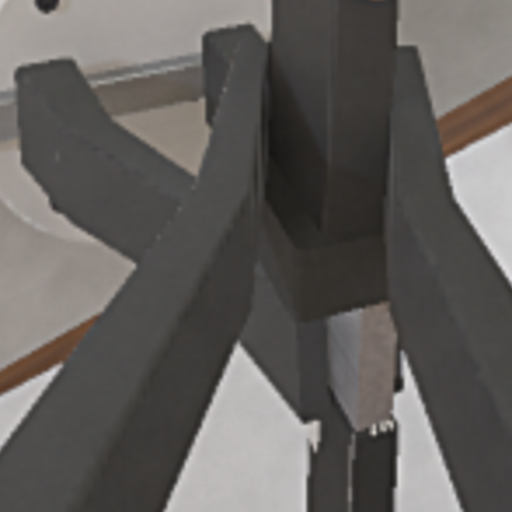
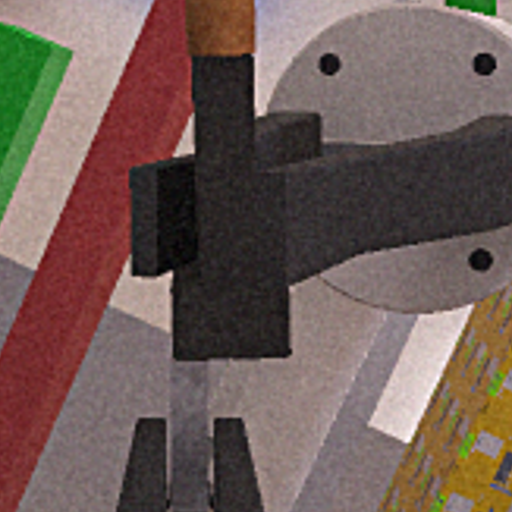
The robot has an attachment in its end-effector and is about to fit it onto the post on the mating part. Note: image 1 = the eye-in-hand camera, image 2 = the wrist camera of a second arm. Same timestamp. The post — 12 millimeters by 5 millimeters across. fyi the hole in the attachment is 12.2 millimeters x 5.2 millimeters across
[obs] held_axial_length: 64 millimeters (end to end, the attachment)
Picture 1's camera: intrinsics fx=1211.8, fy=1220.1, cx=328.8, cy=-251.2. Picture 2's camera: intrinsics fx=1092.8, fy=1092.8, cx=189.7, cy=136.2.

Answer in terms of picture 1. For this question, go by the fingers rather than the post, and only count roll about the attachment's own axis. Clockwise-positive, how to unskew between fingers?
+24°

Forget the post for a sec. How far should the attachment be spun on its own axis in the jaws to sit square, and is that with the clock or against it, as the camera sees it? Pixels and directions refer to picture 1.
24 degrees with the clock

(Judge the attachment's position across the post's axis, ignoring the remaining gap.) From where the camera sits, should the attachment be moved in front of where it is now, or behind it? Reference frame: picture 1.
behind

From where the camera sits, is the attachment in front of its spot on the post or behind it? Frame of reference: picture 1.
in front

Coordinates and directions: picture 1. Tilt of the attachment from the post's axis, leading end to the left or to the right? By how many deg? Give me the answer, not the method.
1° left

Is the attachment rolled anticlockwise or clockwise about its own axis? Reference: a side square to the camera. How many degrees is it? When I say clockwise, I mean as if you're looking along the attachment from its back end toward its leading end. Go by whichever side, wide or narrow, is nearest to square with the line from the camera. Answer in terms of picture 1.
24° anticlockwise

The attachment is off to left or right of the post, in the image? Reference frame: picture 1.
Left

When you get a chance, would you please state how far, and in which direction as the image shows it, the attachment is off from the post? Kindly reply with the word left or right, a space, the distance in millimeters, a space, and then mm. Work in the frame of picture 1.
left 4.9 mm

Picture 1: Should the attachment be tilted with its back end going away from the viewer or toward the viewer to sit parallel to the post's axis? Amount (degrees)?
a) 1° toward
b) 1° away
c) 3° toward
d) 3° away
c

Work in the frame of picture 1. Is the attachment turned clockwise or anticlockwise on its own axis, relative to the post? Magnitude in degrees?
1° clockwise
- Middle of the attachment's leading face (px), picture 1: (319, 253)
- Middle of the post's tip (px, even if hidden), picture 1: (359, 253)
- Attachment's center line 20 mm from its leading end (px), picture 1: (327, 103)
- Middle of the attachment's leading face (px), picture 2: (230, 336)
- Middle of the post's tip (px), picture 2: (190, 350)
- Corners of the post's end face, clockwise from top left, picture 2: (172, 339), (207, 339), (208, 361), (171, 361)
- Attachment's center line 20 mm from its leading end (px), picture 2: (226, 192)
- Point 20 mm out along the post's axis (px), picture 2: (190, 205)
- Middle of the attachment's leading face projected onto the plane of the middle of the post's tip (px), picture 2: (230, 349)
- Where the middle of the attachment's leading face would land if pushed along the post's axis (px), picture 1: (319, 266)
